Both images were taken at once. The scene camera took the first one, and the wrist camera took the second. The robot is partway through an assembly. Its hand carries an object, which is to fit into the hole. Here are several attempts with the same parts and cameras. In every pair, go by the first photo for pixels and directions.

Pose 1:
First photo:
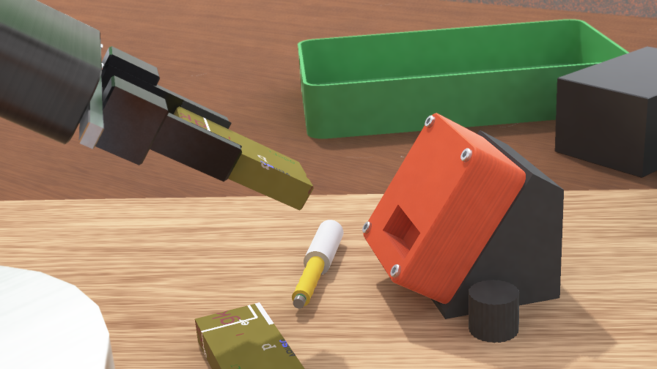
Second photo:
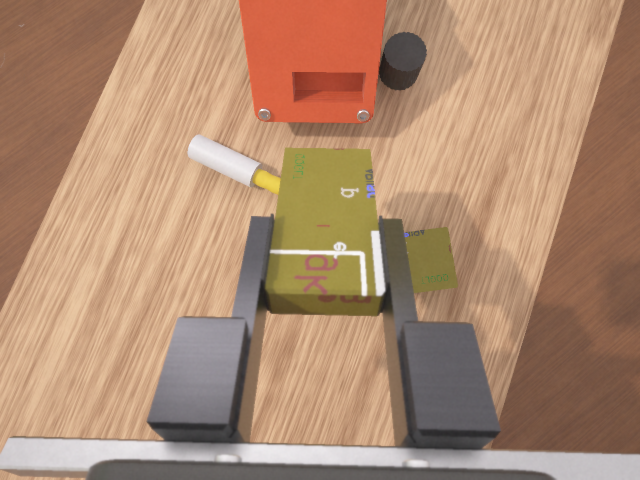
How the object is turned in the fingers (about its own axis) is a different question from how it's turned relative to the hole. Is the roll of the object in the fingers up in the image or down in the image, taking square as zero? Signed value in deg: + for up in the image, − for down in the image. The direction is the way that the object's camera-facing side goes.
0
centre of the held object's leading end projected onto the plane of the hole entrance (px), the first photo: (400, 231)
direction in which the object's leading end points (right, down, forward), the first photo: [0.84, 0.39, 0.37]

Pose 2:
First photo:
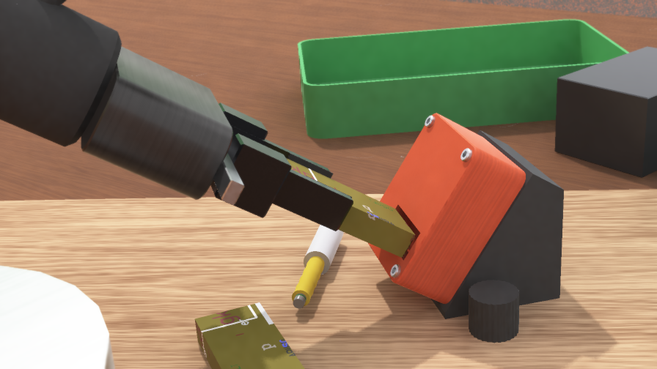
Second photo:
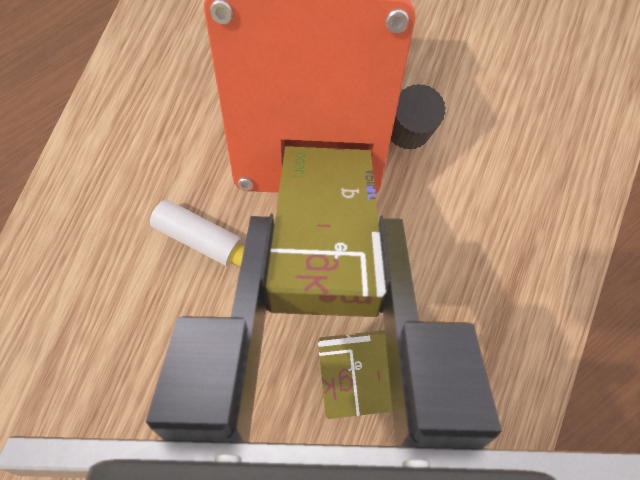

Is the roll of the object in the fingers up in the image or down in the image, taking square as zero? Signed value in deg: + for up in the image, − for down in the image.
-2
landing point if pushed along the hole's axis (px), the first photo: (400, 233)
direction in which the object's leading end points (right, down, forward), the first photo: [0.84, 0.39, 0.38]

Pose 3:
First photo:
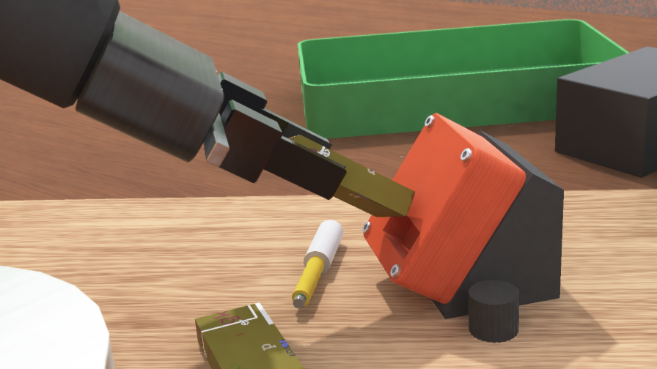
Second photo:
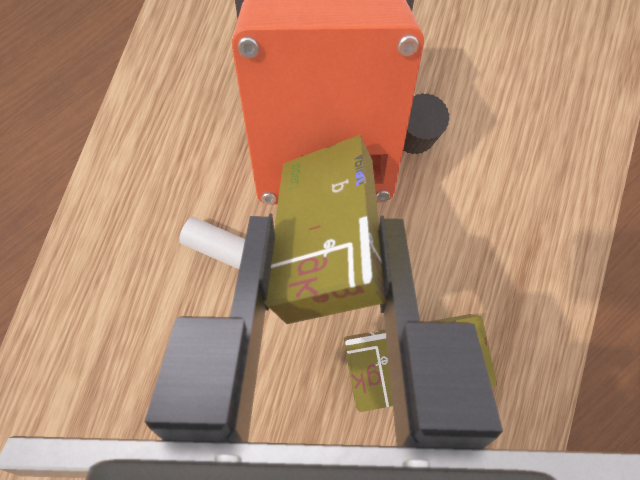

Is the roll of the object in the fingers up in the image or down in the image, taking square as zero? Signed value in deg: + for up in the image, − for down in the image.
25
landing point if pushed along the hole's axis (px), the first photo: (405, 209)
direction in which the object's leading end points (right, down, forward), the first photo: [0.85, 0.41, 0.32]

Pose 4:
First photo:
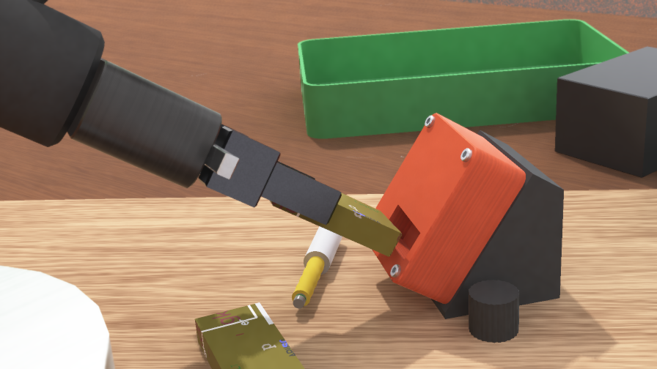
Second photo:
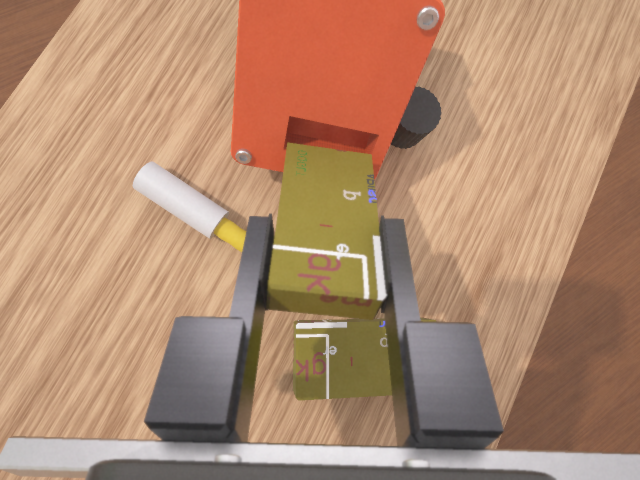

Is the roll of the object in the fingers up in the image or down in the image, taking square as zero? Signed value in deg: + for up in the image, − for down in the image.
-9
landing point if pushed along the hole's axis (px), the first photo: (396, 238)
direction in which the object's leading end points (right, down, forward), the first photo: [0.84, 0.39, 0.37]

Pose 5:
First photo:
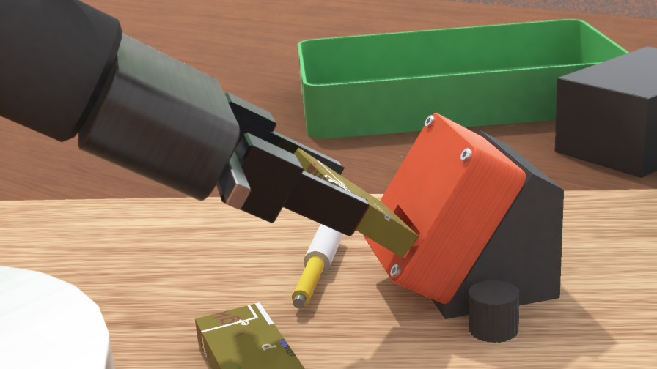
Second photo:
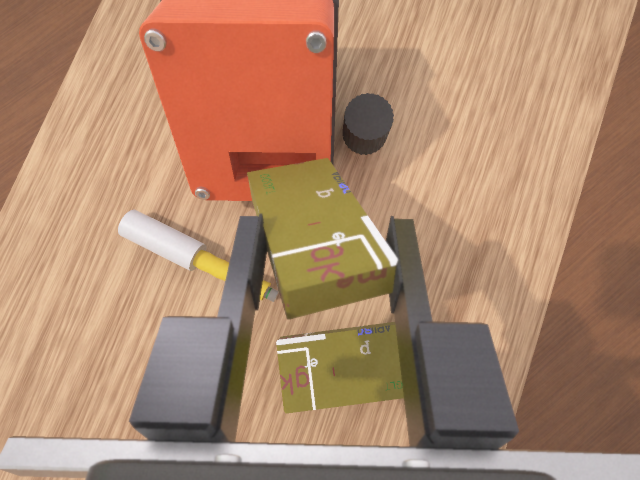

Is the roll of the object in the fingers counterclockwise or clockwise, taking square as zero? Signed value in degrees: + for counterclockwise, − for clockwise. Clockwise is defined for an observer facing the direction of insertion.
3
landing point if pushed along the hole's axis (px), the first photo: (405, 236)
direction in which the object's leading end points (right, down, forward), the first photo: [0.63, 0.40, 0.66]
